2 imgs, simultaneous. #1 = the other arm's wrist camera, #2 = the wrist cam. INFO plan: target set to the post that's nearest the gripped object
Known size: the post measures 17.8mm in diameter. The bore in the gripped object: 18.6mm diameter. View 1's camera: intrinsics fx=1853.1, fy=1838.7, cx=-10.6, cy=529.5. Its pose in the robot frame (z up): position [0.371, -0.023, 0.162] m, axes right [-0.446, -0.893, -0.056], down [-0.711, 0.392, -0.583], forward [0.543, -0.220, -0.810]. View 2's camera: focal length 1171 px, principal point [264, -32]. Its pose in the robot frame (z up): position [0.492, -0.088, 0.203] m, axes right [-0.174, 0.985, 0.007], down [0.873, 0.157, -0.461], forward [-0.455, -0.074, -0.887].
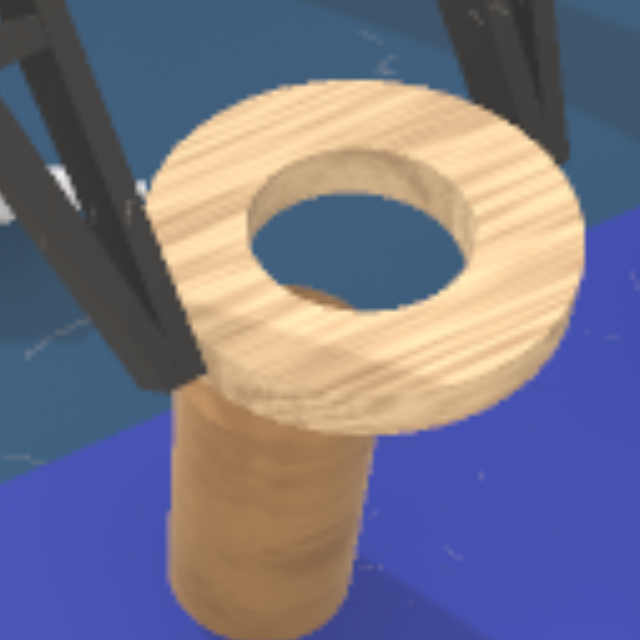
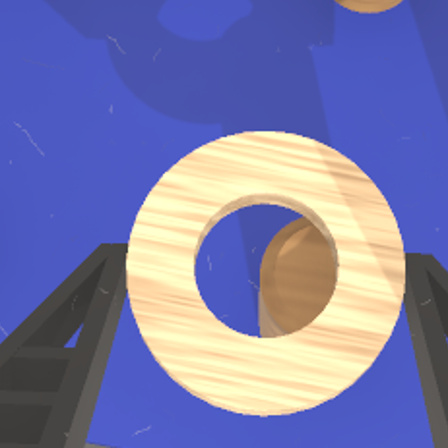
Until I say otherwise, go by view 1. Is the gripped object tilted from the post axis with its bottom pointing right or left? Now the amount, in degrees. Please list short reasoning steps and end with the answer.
Bottom at [354, 271]
10 mm back along its center line: [366, 185]
If it were straight, that would be at [367, 184]
The difference has a component of 1.6 px left
At about 12.77 px/mm, that's 1.6 / 12.77 = 0.1 mm
Its top leans asin(0.1 / 10) = 1° that way, so its bottom points right
Answer: 1° right
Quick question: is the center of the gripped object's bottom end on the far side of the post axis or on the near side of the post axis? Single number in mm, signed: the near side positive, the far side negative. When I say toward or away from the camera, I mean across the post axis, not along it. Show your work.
View 1: bottom at [354, 271], post at [283, 344]
View 2: bottom at [265, 272], post at [325, 274]
Let g be the gap along the axis, d the offset away from view 1's camera, and s the offset to the right in view 1
s ≈ 5.1 mm
In view 1 it looks 6.7 mm out along the axis: 0.66 g + 0.75 d - 0.02 s = 6.7
In view 2 it looks -1.8 mm out along the axis: 0.23 g - 0.81 d + 0.53 s = -1.8
Solving: g = 3.0 mm, d = 6.4 mm
Answer: -6.4
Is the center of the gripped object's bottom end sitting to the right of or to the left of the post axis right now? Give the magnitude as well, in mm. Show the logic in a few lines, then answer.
Bottom at [354, 271], post at [283, 344]
Gap along the axis ≈ 3.1 mm
Pushed straight on, it lands at [351, 296]
Its miss has a component of 61.2 px right
Scale that way ≈ 11.98 px/mm
Offset = 61.2 / 11.98 = 5.1 mm
Answer: 5.1 mm right
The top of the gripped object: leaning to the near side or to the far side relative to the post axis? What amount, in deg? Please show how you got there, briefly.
If it were straight, the gripped object would be seen about 44° from end-on
It's seen about 43° from end-on
Its top leans 44 - 43 = 1° to the near side, so its bottom points to the far side
Answer: 1° to the near side
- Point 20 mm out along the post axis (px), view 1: [302, 169]
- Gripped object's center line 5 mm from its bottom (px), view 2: [266, 263]
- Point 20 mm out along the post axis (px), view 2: [334, 236]
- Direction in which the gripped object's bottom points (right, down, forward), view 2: [-0.03, 0.46, 0.89]
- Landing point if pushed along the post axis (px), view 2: [265, 278]
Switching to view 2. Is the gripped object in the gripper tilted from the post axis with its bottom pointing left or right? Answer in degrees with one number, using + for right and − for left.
-1
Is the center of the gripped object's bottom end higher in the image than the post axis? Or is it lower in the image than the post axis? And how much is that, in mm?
0.5 mm lower
